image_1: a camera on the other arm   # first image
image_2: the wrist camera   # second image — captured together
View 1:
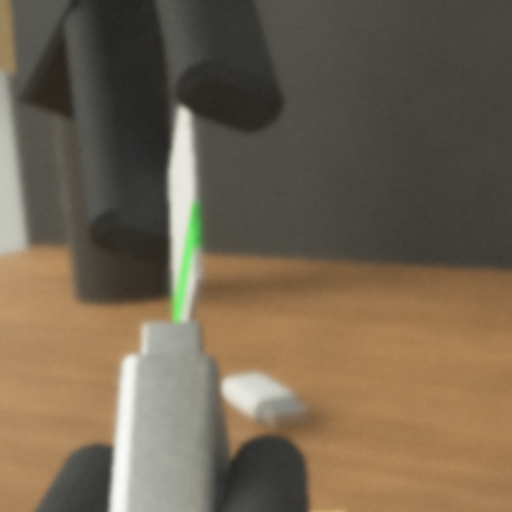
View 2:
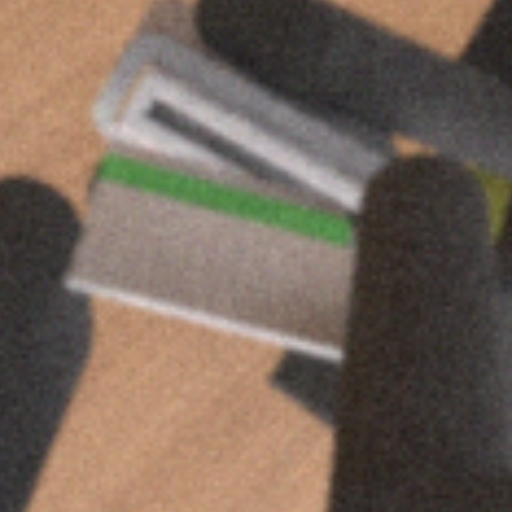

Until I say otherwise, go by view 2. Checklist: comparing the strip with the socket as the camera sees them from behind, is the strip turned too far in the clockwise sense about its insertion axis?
No
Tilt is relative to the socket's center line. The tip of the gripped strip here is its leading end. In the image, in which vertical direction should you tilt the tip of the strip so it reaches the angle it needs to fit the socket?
Down
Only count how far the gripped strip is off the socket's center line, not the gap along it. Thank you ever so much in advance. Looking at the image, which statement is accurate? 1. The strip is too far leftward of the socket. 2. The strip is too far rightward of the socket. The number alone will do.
1
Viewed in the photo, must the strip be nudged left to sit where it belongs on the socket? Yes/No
No
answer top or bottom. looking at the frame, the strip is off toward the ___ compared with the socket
top
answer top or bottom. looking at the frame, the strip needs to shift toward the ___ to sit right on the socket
bottom
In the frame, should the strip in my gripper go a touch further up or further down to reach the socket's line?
down
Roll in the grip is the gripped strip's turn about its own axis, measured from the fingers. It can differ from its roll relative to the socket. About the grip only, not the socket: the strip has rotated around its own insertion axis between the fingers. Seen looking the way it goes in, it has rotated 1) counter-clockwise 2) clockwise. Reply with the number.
2
